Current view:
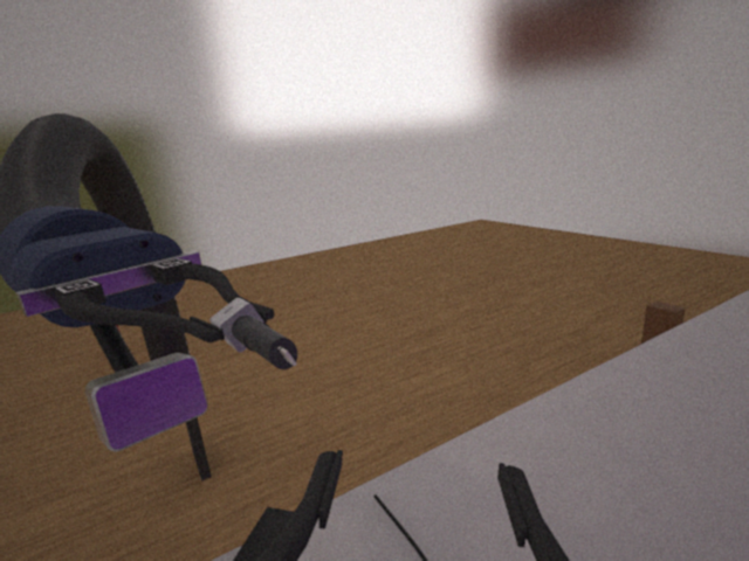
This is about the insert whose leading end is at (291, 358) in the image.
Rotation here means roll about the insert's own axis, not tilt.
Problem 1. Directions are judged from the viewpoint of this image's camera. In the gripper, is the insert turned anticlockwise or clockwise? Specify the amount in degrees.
24° anticlockwise
